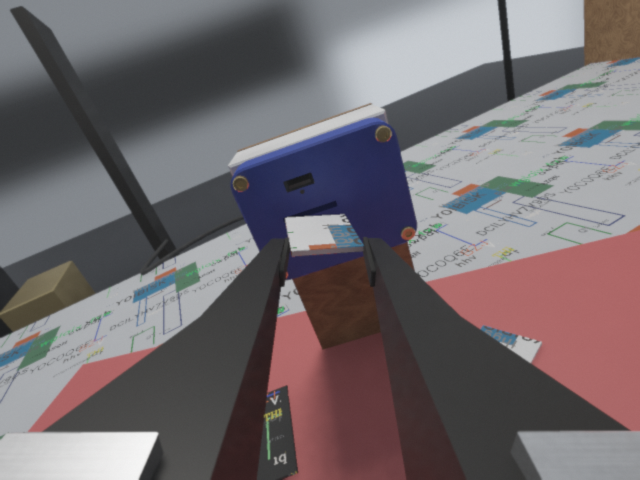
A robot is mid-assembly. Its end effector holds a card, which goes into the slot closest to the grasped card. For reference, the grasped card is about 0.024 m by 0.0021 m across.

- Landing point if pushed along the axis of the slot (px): (313, 208)
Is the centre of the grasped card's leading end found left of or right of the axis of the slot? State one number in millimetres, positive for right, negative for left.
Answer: 1.8
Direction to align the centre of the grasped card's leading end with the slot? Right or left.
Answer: Left
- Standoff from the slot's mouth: 11.4 mm
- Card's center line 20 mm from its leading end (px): (322, 237)
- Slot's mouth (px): (310, 212)
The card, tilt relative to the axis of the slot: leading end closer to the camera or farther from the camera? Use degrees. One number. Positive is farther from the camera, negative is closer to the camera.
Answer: 1
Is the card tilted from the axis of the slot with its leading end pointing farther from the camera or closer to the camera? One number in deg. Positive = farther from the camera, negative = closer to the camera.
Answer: 1
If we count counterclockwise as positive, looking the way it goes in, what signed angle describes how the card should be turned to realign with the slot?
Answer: 18°
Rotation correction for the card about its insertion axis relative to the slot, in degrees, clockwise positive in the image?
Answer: -18
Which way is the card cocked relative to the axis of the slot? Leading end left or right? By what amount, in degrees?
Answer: 5° left
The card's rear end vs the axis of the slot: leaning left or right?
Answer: Right
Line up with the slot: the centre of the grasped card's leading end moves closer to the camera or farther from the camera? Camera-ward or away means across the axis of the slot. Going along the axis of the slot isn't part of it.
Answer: Farther
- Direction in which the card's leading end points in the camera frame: [-0.14, -0.39, 0.91]
